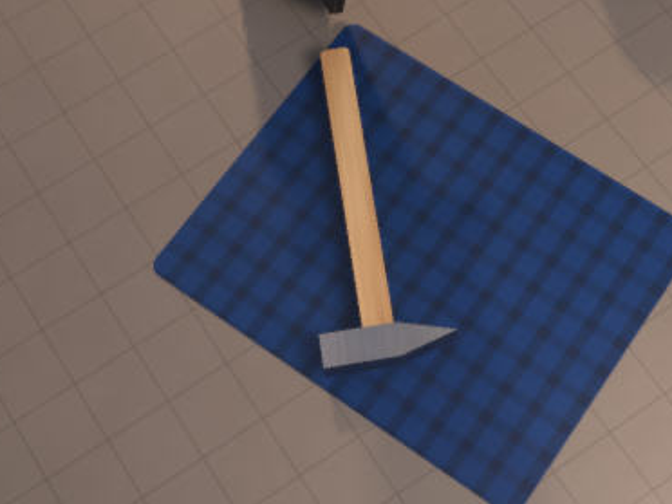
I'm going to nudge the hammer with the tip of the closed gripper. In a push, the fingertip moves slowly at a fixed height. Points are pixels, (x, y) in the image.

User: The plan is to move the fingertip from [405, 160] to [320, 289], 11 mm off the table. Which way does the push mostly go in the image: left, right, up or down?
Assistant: down

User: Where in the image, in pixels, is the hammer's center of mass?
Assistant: [373, 324]

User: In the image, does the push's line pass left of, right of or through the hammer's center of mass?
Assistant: Left of it

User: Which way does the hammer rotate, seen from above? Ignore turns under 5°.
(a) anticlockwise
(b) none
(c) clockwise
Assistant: a
